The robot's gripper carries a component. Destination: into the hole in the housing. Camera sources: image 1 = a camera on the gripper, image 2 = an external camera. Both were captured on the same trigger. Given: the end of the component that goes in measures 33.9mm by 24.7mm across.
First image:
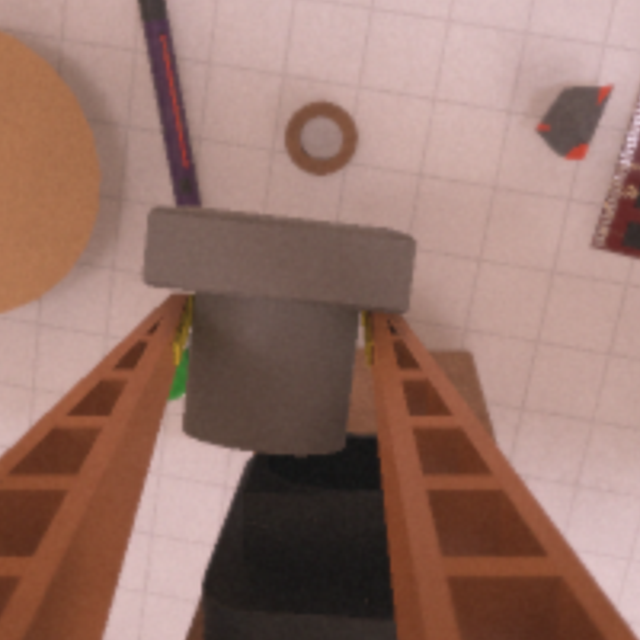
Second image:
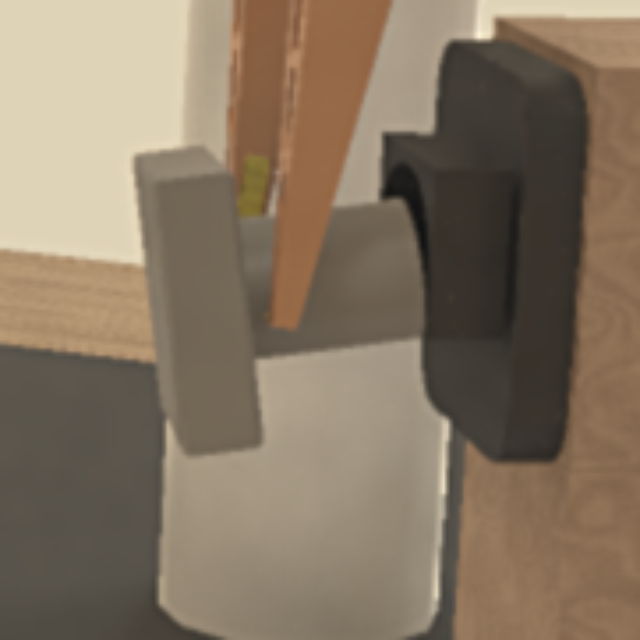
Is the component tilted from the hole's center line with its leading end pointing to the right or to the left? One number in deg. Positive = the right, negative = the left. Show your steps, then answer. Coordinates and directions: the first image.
Leading end at (263,436)
30 mm back along its center line: (279,292)
If it were straight, that would be at (262,295)
The difference has a component of 15.4 px to the right
At about 4.99 px/mm, that's 15.4 / 4.99 = 3.1 mm
Its back end leans asin(3.1 / 30) = 6° that way, so its leading end points to the left
So: -6
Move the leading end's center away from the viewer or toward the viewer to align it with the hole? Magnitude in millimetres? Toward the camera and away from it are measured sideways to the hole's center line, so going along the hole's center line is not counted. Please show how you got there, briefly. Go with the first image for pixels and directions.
The first image: leading end at (263,436), hole at (352,462)
The second image: leading end at (408,269), hole at (403,233)
Let g be the gap along the axis, d the offset away from the first image's camera, and s the offset to the right in the first image
s ≈ -18.1 mm
In the first image it looks 4.7 mm out along the axis: 0.91 g + 0.42 d + 0.02 s = 4.7
In the second image it looks 6.3 mm across the axis (down is positive): 0.99 d - 0.1 s = 6.3
Solving: g = 3.5 mm, d = 4.5 mm
So: Toward, 4.5 mm
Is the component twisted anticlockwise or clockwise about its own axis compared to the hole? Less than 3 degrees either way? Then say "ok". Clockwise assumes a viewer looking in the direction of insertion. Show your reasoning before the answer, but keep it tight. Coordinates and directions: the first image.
Across its leading end, its midline runs from (182,427) to (344,445)
Matched to the hole, that would run from (184,426) to (344,446)
So it's rolled about 5° anticlockwise
So: Anticlockwise
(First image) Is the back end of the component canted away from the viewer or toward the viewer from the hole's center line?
Away
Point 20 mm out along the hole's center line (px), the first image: (354,368)
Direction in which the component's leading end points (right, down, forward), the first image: [-0.11, 0.99, 0.09]
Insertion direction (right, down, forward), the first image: [-0.01, 0.97, 0.24]
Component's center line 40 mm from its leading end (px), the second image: (184,297)
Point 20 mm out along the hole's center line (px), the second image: (296,232)
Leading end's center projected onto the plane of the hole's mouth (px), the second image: (427,269)
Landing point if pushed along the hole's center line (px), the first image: (263,452)
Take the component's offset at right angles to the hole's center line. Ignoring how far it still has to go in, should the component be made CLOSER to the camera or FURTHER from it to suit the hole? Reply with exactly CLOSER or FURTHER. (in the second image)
FURTHER
